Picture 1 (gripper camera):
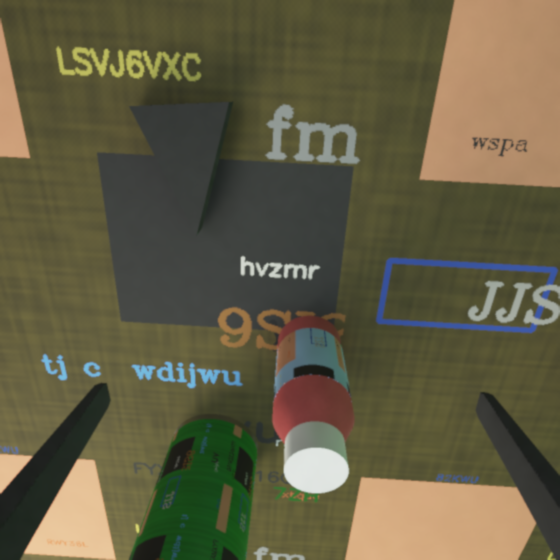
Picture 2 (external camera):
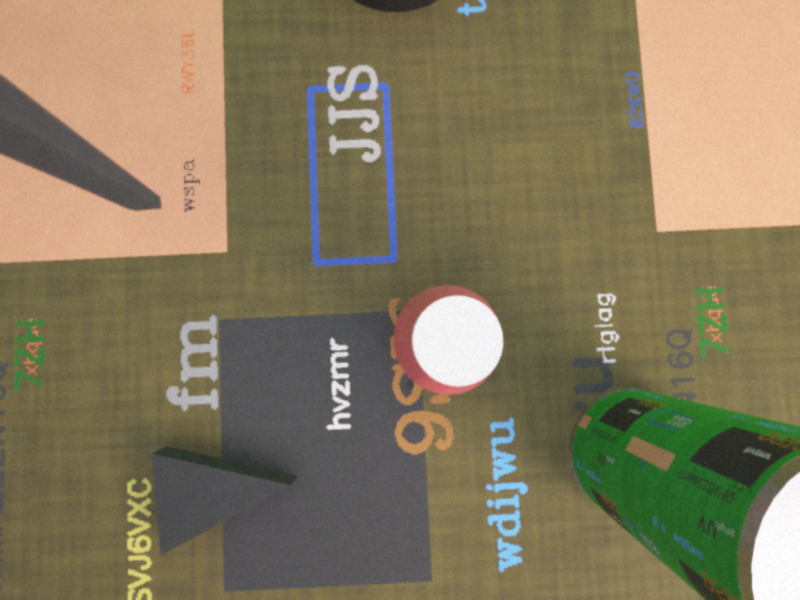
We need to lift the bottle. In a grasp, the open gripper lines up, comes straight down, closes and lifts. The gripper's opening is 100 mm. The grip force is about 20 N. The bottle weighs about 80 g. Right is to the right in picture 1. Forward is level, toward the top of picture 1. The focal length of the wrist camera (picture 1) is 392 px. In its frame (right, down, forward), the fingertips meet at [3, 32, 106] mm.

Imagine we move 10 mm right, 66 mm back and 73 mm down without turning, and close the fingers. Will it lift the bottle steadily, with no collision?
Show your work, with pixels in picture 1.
Open fingertips: [212, 396] and [408, 401]
Their height above the table: 63 mm
Way in: clear.
The fingers overlap it by 36 mm from their tips.
Width at the pads: 40 mm
Once gripped, the pads press on it about 10° from head-on.
Weight: about 80 g
Center of mass: [311, 386], 8 mm horizontally from the middle of where it's gripped
The pads can hold that.
Answer: Yes
